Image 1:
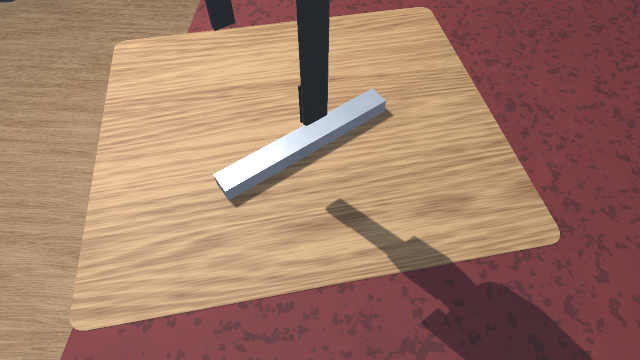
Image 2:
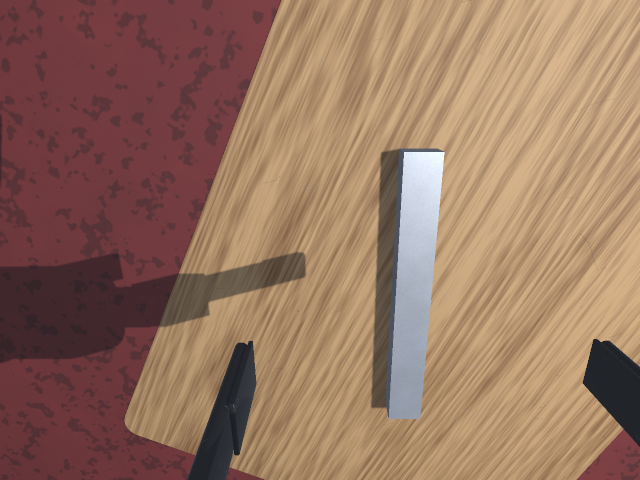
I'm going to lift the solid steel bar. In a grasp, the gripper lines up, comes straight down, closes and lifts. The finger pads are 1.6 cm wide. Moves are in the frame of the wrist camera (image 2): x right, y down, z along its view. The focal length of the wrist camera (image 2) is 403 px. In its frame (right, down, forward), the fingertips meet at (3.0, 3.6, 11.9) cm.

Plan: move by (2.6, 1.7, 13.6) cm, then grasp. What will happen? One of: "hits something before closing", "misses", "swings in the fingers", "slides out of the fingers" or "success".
success

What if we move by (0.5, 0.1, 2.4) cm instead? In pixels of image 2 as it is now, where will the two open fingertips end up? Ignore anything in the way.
(278, 346) and (555, 345)

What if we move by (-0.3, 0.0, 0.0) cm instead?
(245, 362) and (578, 361)

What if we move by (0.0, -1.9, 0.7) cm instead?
(258, 297) and (572, 294)

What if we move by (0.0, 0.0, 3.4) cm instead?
(269, 335) and (527, 334)
